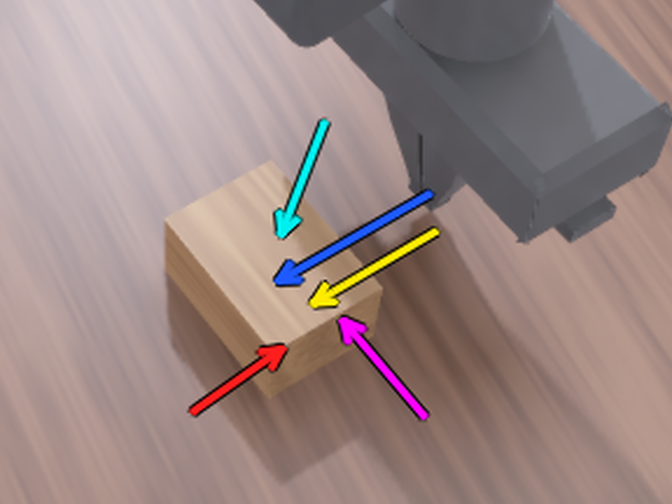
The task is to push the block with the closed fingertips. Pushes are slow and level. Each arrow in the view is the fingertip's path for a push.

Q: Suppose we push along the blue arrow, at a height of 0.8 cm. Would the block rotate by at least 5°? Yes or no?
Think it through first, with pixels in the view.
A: The push goes from [429, 194] to [278, 281].
In the view, it goes mostly left.
The center of mass is at [269, 277]. Projected to the push's height, it's at [268, 288].
The push's line passes through the center of mass.
Pushing left, through the center of mass, slides it with almost no turn.
Answer: No
